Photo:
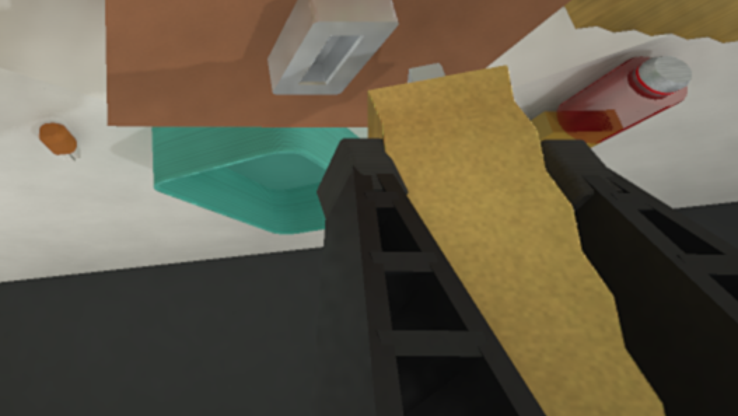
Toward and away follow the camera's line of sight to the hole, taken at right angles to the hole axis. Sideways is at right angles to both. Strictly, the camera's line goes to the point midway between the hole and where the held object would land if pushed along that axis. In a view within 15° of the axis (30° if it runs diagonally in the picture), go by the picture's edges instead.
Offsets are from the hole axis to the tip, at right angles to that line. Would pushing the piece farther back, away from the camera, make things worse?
Yes
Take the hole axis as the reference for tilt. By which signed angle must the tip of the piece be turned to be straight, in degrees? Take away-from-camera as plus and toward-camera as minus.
-2°
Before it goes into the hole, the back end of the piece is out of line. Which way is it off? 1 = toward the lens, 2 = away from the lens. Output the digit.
1
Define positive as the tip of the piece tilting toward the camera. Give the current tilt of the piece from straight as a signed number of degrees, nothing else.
-2
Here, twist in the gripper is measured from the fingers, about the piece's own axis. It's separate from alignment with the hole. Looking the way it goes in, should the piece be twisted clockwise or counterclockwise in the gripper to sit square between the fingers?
It should be twisted clockwise in the gripper.
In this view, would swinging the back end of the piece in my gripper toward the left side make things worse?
No
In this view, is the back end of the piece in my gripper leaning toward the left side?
No
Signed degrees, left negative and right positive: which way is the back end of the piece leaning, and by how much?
+2°
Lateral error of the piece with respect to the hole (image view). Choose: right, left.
Right
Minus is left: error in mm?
17.6 mm
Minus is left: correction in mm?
-17.6 mm
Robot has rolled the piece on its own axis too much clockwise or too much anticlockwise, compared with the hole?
anticlockwise
